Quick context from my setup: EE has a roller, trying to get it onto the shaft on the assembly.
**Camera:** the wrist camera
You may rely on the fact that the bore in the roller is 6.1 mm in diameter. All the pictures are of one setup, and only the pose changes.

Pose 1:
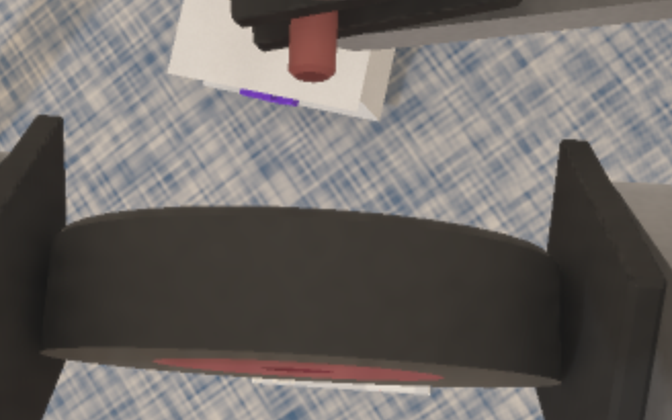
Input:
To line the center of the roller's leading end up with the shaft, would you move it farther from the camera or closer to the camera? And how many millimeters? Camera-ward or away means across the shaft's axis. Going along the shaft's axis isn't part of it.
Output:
0 mm
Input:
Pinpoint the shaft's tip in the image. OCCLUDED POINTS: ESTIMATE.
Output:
(311, 77)
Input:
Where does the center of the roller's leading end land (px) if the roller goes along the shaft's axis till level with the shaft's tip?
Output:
(311, 77)

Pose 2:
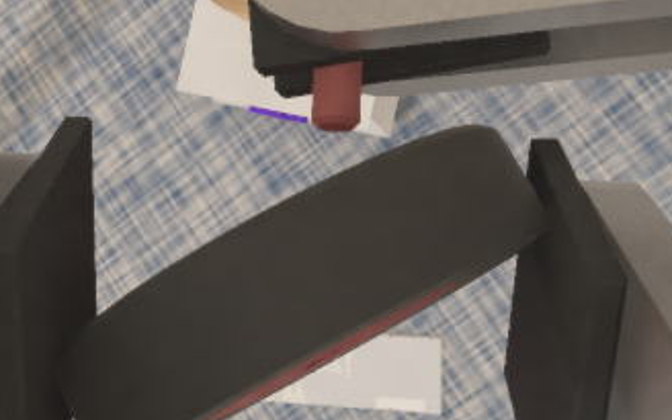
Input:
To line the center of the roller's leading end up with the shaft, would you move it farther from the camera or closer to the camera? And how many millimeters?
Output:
1 mm closer
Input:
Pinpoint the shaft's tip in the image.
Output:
(335, 127)
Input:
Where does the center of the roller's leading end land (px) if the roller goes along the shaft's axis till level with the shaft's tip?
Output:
(283, 128)

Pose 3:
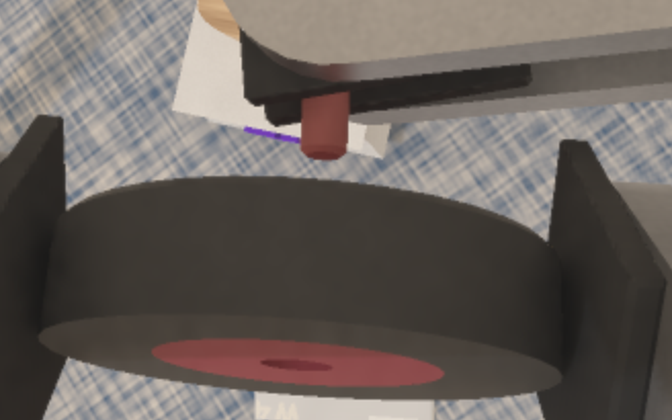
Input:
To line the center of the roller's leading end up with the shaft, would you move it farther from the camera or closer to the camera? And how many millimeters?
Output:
3 mm farther
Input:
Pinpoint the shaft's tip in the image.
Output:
(323, 156)
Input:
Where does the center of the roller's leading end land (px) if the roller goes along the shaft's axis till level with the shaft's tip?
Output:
(309, 147)

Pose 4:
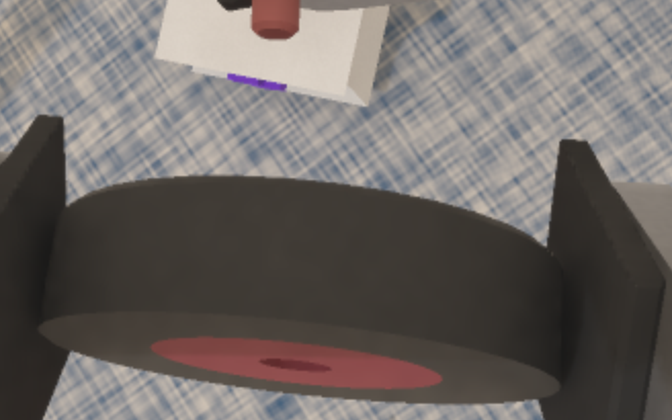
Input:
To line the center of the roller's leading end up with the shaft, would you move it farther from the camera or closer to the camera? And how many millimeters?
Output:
2 mm closer
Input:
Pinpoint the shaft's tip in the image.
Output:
(274, 34)
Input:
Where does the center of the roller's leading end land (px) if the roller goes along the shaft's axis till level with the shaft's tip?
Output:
(316, 45)

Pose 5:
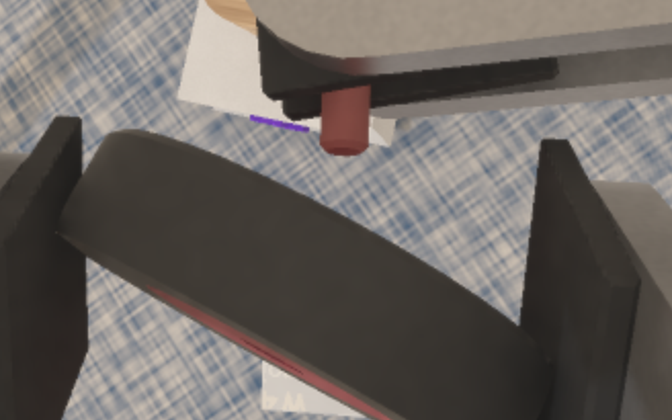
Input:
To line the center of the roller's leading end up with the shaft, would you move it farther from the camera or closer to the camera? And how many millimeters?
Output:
0 mm
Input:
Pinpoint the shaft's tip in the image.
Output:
(343, 152)
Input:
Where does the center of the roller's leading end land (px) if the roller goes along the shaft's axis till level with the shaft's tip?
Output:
(330, 152)

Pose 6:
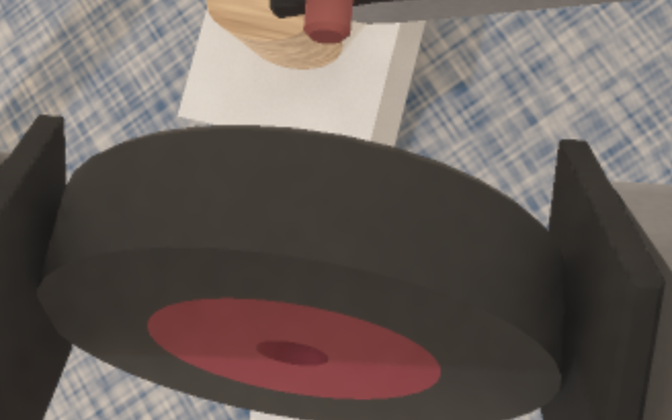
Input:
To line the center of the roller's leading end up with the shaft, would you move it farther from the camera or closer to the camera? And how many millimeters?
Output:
2 mm closer
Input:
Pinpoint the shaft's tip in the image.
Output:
(326, 37)
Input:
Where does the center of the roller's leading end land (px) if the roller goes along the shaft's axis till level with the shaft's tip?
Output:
(326, 44)

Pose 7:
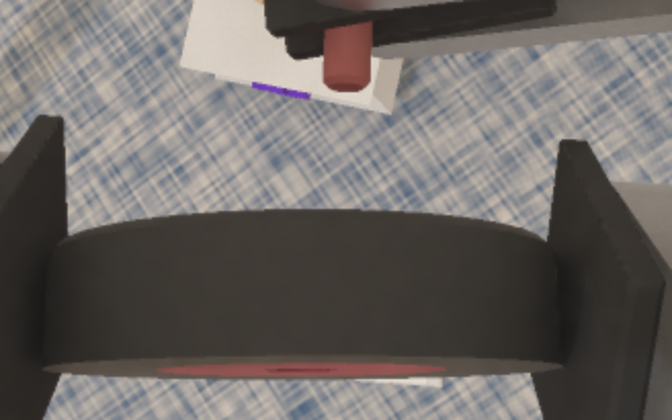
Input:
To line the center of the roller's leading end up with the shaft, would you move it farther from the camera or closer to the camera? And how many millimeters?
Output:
0 mm
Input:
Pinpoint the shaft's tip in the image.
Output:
(346, 87)
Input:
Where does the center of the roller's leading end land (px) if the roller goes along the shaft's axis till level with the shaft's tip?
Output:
(307, 84)

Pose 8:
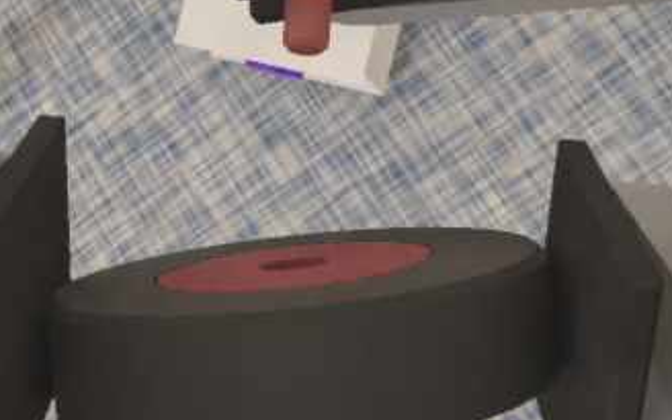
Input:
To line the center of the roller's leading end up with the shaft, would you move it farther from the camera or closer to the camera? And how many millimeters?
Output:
1 mm farther
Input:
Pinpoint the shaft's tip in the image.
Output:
(305, 50)
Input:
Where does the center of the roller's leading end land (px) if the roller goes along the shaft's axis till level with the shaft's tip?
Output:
(310, 47)
